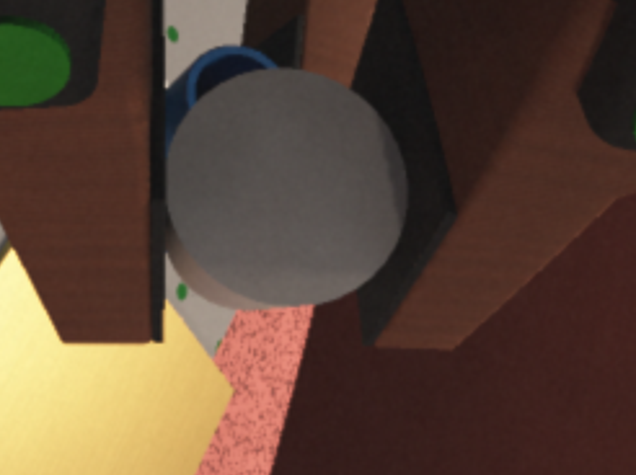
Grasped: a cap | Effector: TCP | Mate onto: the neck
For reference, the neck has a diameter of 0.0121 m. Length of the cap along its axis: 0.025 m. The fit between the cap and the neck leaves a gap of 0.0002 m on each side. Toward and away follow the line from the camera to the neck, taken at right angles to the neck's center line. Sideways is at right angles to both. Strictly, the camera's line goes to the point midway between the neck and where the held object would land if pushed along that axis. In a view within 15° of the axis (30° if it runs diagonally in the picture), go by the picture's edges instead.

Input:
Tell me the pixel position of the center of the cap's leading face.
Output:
(245, 229)

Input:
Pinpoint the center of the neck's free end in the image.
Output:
(240, 97)

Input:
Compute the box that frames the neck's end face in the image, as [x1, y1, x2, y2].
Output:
[184, 44, 292, 151]

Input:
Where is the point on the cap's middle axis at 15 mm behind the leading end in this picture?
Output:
(267, 206)

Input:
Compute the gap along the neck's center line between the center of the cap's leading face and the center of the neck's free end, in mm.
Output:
2.3

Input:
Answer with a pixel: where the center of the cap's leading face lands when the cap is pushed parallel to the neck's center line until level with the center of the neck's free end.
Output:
(237, 231)

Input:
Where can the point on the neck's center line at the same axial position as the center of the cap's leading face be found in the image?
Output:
(248, 91)

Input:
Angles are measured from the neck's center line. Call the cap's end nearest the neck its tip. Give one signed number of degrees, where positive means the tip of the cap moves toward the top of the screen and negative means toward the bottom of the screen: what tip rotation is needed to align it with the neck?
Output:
8

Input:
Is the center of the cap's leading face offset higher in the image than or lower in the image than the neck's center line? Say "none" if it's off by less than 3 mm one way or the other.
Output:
Lower

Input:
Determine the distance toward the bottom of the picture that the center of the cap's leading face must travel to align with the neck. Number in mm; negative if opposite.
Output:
-12.2

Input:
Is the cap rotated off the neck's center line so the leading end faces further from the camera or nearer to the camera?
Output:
Further
